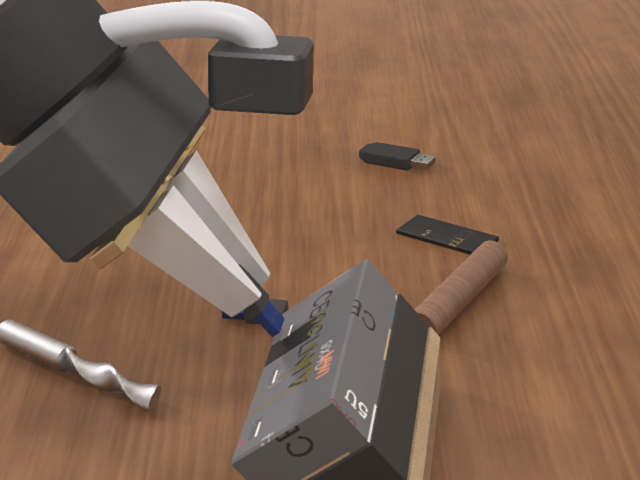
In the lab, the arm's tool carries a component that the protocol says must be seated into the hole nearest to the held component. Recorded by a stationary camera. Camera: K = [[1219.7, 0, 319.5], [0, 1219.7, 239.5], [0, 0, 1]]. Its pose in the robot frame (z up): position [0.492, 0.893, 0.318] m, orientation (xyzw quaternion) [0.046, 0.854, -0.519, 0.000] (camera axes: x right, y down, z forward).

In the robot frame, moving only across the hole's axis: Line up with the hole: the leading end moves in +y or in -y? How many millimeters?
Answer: 3 mm -y
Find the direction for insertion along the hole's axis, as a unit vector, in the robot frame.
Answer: [-0.59, 0.14, -0.79]
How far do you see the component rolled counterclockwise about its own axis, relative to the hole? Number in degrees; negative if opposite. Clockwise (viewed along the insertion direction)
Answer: 0
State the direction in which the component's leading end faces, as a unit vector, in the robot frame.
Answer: [-0.59, 0.16, -0.79]
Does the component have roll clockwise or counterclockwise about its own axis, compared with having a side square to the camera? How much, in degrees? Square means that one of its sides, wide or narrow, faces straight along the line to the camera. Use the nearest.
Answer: 29° clockwise
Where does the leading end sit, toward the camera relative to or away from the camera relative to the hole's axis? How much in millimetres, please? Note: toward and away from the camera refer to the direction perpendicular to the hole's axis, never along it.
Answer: 2 mm toward
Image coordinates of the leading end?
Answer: (278, 328)
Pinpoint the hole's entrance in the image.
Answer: (287, 330)
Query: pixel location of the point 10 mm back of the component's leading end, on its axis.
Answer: (263, 311)
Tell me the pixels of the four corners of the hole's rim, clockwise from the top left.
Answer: (285, 325), (294, 319), (289, 335), (280, 340)
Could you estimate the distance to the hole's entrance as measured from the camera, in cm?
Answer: 52.8 cm
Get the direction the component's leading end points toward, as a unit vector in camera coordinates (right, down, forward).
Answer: [0.64, 0.73, 0.25]
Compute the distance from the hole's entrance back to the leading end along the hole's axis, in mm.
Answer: 4
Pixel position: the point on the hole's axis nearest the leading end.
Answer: (281, 323)
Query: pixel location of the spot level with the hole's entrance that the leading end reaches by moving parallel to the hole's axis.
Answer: (284, 334)
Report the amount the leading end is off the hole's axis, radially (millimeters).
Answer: 3
